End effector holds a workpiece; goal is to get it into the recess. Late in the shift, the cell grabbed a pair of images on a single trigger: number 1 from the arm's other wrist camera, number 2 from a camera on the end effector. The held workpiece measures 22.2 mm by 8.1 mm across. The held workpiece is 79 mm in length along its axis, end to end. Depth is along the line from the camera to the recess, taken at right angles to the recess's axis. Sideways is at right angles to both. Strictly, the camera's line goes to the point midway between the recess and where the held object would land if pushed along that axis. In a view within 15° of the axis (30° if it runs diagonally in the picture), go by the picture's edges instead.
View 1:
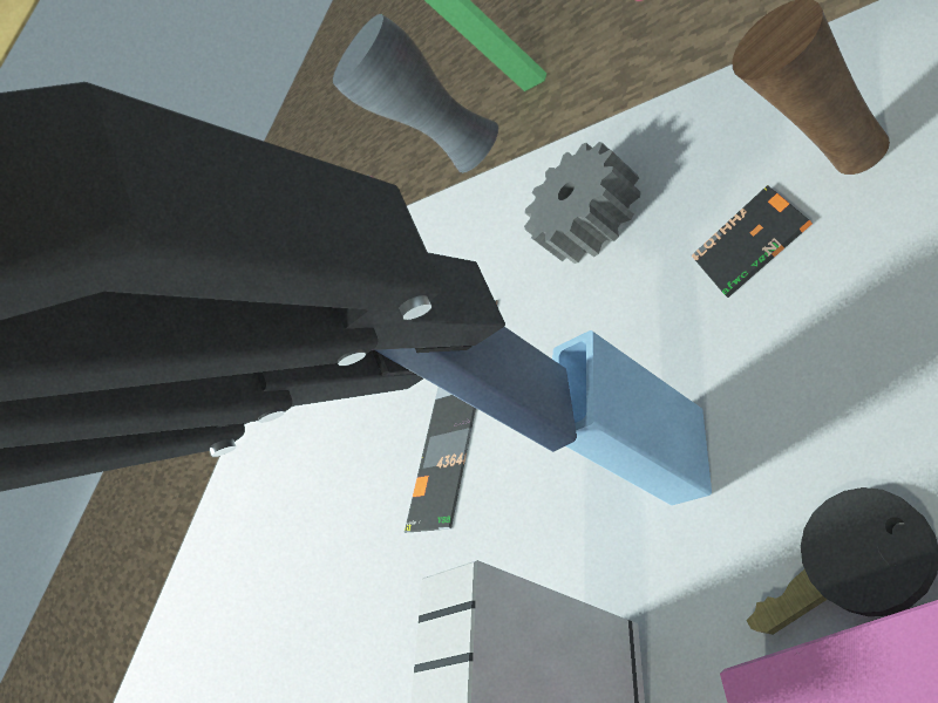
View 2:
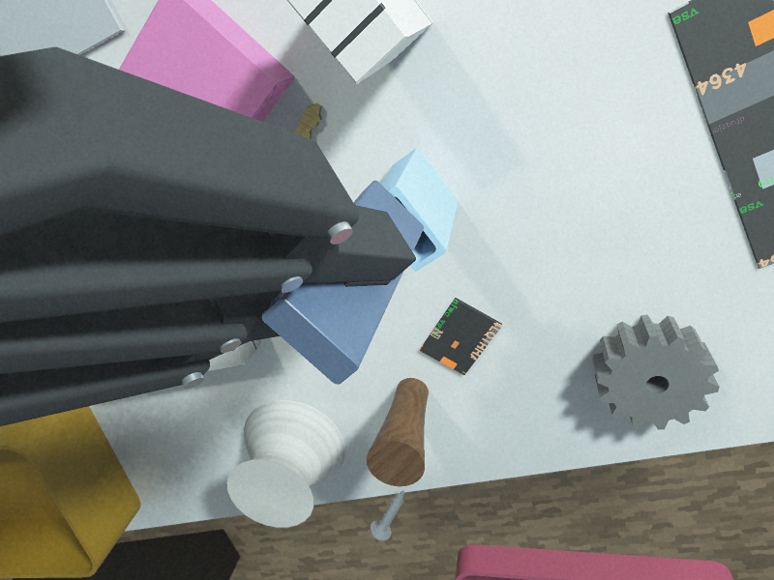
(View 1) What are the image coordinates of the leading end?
(559, 408)

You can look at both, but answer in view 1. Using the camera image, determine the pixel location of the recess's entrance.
(571, 383)

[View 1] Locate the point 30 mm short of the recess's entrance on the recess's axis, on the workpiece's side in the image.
(487, 330)

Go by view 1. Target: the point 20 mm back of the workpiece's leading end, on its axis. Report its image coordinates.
(505, 374)

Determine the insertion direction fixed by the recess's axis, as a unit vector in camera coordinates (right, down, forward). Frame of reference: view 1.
[0.73, 0.44, 0.53]

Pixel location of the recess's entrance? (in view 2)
(406, 230)

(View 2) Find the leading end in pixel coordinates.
(392, 211)

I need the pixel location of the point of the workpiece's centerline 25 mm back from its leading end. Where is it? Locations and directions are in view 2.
(373, 241)

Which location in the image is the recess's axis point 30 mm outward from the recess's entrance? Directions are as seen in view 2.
(390, 268)

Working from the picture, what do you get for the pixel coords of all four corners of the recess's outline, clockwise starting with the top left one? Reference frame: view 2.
(373, 210), (395, 194), (438, 250), (416, 264)

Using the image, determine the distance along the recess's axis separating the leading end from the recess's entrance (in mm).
3

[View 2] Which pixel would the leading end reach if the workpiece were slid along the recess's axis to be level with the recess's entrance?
(393, 208)

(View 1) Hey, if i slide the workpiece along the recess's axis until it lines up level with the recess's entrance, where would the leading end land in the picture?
(567, 413)

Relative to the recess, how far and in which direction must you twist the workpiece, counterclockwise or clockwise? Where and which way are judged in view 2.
Twist it 8.8° clockwise.

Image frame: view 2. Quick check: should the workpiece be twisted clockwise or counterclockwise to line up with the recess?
clockwise

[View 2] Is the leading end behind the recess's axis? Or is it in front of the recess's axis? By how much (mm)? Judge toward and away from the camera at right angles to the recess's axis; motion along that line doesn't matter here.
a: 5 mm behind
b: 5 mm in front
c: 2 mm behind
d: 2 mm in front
b

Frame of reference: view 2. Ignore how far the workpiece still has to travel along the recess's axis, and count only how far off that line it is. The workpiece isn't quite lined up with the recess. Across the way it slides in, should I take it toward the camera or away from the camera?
away

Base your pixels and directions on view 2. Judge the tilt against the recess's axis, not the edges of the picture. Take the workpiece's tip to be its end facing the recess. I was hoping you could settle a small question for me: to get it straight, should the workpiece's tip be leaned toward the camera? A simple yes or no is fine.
No
